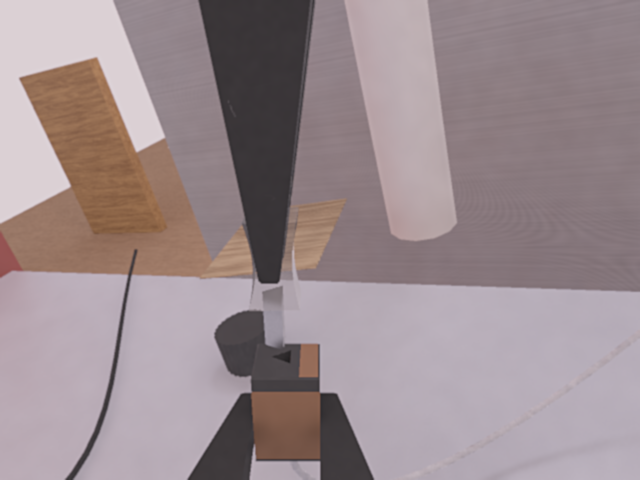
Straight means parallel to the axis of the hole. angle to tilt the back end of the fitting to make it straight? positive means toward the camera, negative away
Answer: -3°
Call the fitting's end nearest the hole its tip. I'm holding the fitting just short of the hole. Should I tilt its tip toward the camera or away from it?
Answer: Toward the camera.
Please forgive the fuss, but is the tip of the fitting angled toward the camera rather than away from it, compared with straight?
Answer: No
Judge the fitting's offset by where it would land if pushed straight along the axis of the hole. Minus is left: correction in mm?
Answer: 1.7 mm
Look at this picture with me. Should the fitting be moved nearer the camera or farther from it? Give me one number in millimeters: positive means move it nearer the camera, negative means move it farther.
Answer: -3.3 mm
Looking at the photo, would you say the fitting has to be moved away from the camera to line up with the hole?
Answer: Yes
